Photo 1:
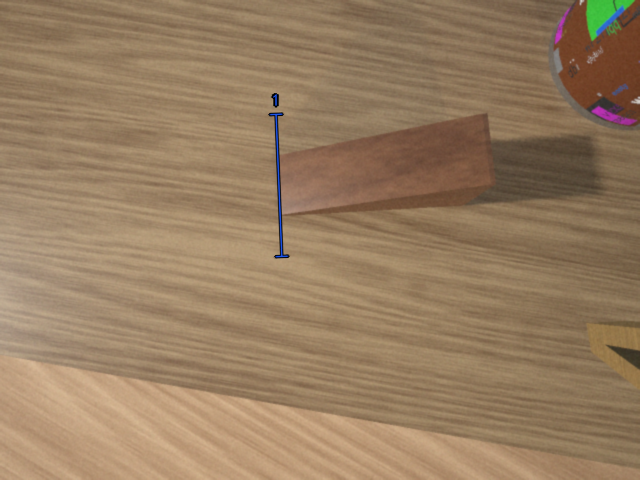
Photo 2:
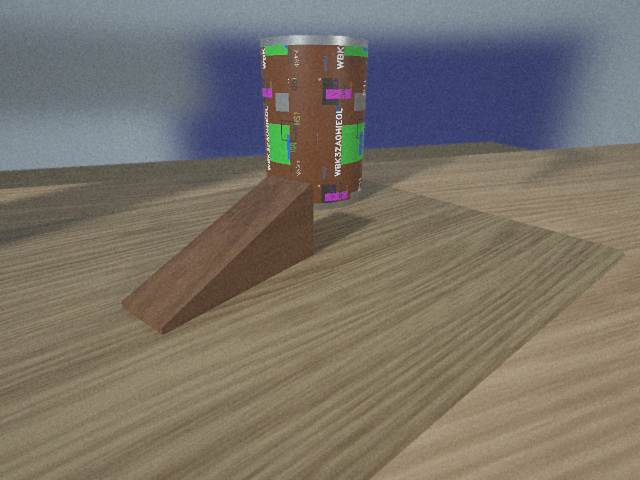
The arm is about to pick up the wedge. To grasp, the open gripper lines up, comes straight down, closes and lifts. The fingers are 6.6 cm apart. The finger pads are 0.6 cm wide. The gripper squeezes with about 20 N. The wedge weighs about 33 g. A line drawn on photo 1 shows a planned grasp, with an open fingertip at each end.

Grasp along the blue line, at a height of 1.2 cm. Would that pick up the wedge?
No

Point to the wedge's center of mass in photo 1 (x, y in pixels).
(400, 171)
